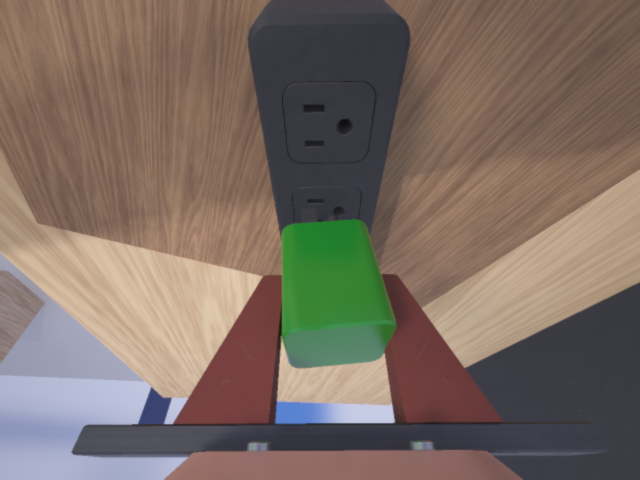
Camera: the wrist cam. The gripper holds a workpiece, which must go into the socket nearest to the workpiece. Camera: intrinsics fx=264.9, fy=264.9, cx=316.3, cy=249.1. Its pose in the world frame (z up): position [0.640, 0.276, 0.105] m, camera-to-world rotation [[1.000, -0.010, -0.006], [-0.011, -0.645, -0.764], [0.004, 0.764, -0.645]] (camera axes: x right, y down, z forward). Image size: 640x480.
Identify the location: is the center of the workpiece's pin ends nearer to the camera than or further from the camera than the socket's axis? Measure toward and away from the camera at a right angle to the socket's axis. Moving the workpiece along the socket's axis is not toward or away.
nearer
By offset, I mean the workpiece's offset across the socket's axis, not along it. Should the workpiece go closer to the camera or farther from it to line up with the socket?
Farther
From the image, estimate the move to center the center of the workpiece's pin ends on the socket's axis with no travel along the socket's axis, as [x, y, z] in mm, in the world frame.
[3.3, -1.1, 0.0]
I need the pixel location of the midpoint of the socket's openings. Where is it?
[326, 211]
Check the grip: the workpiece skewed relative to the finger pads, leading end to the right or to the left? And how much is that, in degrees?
5° left
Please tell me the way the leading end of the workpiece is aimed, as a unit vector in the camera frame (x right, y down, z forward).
[-0.09, -0.75, 0.66]
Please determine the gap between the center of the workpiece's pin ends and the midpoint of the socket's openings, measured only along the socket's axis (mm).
6
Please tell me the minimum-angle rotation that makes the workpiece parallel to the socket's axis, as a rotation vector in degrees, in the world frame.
[1, -5, 0]
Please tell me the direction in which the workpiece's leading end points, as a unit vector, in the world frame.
[-0.09, -0.02, -1.00]
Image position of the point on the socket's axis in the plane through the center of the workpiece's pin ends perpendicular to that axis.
[326, 221]
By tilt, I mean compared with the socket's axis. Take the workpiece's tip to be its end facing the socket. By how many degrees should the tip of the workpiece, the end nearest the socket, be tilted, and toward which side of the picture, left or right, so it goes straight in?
5° to the right
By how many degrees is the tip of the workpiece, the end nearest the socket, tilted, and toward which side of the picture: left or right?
5° to the left
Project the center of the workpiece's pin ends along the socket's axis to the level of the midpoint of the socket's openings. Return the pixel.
[319, 210]
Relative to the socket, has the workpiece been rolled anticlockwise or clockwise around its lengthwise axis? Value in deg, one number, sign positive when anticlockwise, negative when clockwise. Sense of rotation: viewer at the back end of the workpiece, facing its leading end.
0
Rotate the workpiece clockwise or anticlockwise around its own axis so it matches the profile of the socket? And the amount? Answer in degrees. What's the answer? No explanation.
0°
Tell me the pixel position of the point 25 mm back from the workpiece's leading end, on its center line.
[325, 261]
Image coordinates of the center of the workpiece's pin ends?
[319, 219]
